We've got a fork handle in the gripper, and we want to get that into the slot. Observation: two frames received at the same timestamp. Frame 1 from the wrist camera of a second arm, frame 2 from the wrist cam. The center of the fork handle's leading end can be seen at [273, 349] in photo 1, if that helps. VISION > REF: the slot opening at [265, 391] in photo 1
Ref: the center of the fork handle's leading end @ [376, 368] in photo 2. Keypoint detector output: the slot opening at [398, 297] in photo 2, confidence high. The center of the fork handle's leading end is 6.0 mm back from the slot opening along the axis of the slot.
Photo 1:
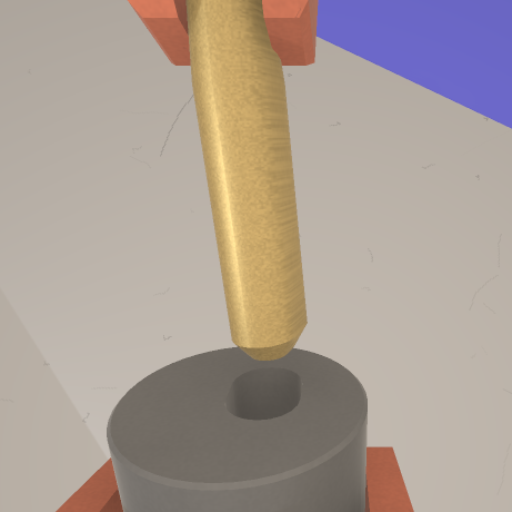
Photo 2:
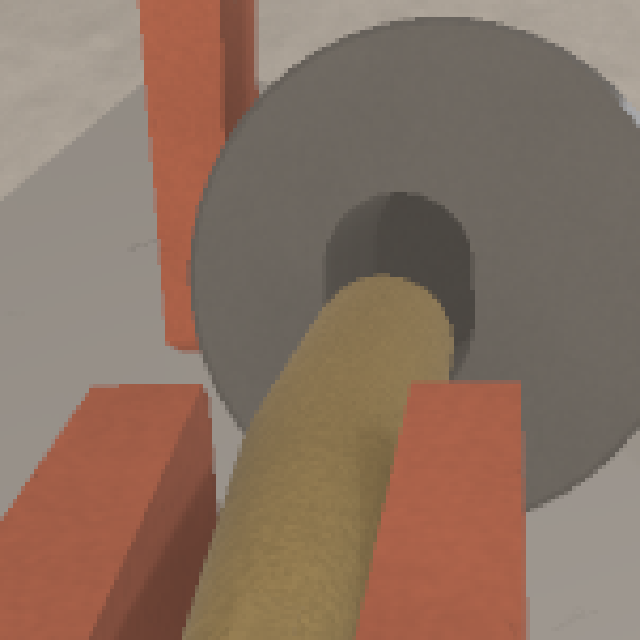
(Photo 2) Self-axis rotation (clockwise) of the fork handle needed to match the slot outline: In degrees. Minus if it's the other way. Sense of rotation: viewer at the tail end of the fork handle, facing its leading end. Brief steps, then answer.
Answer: Across its leading end, its midline runs from [336, 356] to [416, 380]
Matched to the slot, that would run from [334, 368] to [418, 367]
So it's rolled about 18° clockwise
Answer: -18

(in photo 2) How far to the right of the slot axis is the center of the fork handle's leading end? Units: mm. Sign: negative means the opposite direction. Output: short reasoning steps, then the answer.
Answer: Leading end at [376, 368], slot at [398, 297]
Gap along the axis ≈ 6.0 mm
Pushed straight in, it lands at [385, 357]
Its miss has a component of 12.2 px left
Scale that way ≈ 11.23 px/mm
Offset = 12.2 / 11.23 = 1.1 mm
Answer: -1.1

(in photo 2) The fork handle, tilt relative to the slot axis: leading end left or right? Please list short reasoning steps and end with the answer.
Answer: Leading end at [376, 368]
50 mm back along its center line: [315, 532]
If it were straight, that would be at [260, 500]
The difference has a component of 55.5 px right
At about 17.31 px/mm, that's 55.5 / 17.31 = 3.2 mm
Its tail end leans asin(3.2 / 50) = 4° that way, so its leading end points left
Answer: left

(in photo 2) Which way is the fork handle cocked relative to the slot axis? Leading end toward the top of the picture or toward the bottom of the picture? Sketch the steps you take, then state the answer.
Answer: Leading end at [376, 368]
50 mm back along its center line: [315, 532]
If it were straight, that would be at [260, 500]
The difference has a component of 32.3 px toward the bottom of the picture
At about 17.88 px/mm, that's 32.3 / 17.88 = 1.8 mm
Its tail end leans asin(1.8 / 50) = 2° that way, so its leading end points toward the top of the picture
Answer: up

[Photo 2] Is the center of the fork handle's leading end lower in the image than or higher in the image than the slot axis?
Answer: lower

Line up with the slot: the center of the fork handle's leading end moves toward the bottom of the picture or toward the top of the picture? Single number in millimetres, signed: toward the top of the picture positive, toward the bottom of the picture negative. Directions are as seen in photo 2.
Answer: 5.3

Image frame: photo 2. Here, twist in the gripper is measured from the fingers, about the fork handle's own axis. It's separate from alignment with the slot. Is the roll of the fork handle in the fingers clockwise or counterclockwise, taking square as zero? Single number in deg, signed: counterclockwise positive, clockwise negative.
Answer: -18
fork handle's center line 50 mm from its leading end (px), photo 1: [236, 50]
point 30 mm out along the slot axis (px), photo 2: [347, 344]
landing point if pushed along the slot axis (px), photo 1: [274, 377]

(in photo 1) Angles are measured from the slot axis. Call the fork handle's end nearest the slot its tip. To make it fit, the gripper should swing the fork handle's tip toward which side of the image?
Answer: Left
